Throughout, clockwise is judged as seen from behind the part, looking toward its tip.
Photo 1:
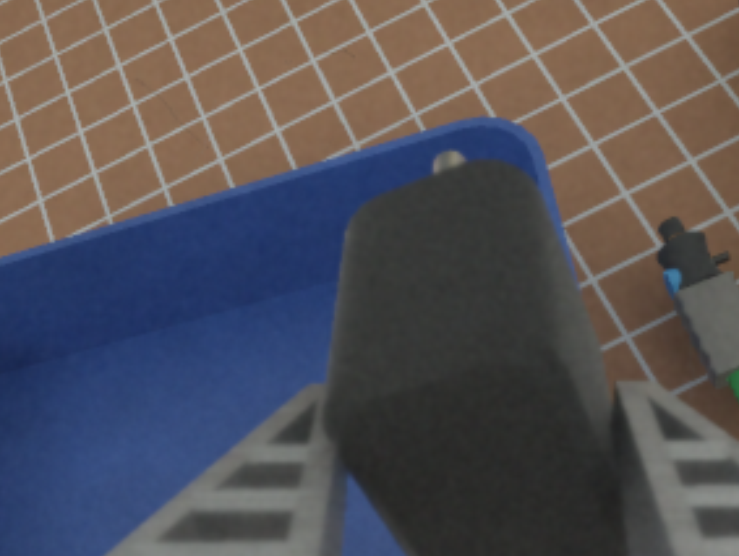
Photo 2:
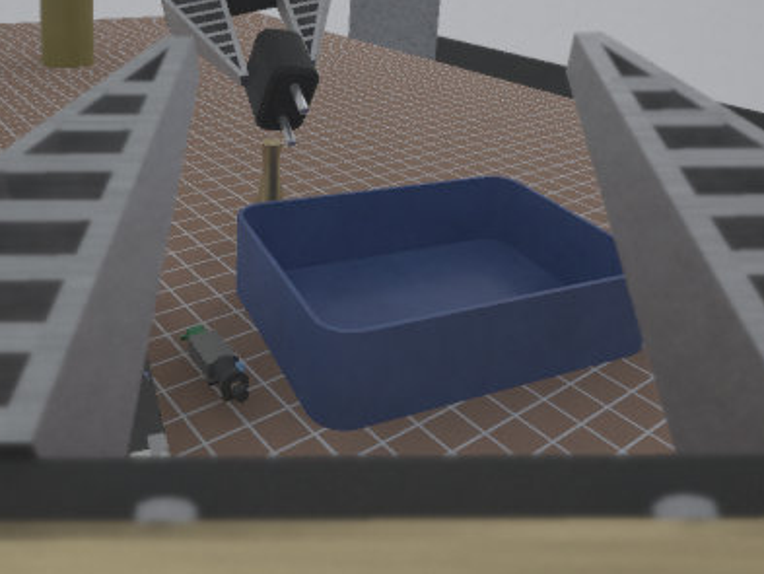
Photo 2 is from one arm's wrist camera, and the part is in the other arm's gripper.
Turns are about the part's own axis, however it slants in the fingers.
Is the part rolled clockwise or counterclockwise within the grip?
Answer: Counterclockwise
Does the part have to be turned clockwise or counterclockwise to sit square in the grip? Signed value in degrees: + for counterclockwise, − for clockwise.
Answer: -22
